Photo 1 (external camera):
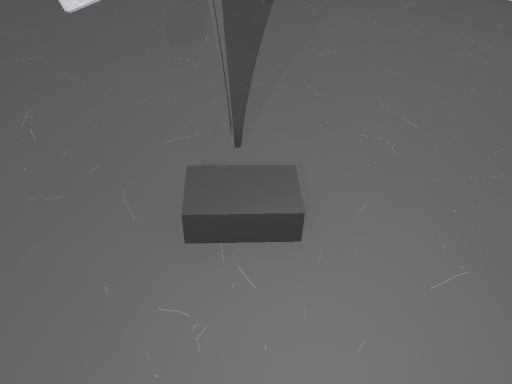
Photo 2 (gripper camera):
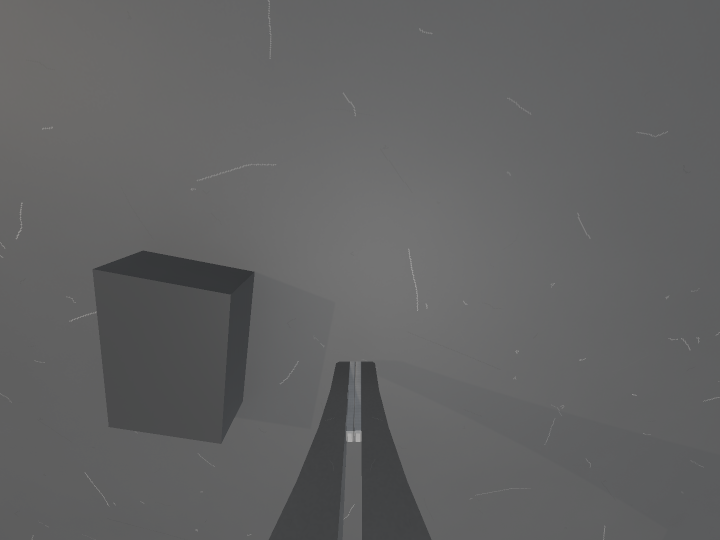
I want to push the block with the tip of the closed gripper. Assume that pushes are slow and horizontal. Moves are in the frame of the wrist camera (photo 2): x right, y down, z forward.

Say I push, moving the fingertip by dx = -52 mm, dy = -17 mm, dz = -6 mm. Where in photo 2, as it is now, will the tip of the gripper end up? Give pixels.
(212, 324)

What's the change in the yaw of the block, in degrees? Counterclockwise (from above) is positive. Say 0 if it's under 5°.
21

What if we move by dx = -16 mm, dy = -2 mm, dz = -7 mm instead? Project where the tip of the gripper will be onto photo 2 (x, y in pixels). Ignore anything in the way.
(311, 365)

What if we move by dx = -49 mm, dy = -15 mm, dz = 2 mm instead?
(231, 325)
